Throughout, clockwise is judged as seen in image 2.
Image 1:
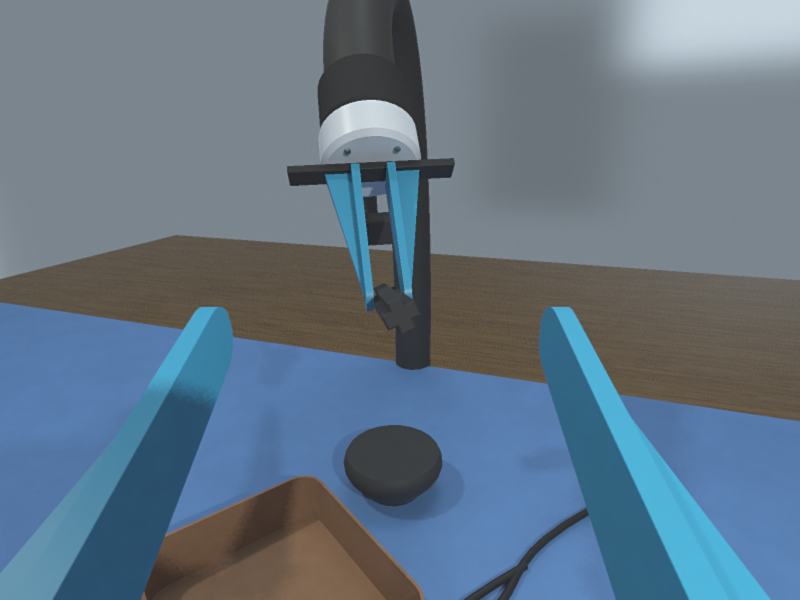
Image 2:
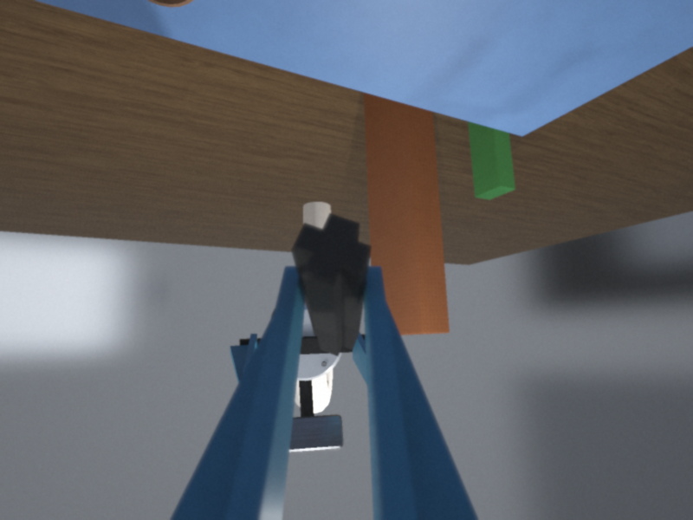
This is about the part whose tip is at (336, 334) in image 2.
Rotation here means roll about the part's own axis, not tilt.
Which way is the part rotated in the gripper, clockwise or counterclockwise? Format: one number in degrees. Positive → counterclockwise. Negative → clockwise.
-21
